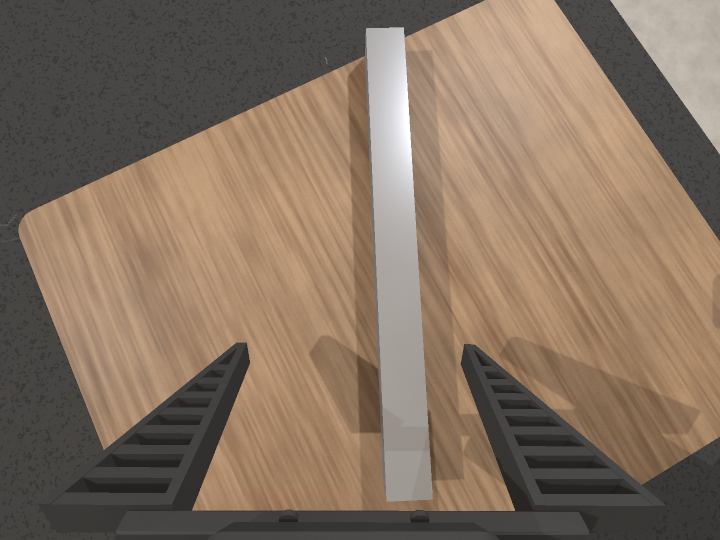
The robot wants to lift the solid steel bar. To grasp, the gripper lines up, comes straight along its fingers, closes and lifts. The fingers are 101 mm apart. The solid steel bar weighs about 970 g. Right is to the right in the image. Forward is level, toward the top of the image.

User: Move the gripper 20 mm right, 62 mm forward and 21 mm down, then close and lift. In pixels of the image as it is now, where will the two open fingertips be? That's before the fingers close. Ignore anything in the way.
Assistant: (301, 234) and (481, 236)

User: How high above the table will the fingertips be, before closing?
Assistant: 13 mm

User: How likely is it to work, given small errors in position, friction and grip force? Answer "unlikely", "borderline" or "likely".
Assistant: likely

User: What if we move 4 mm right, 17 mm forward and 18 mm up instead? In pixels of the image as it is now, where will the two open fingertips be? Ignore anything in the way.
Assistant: (248, 316) and (483, 318)
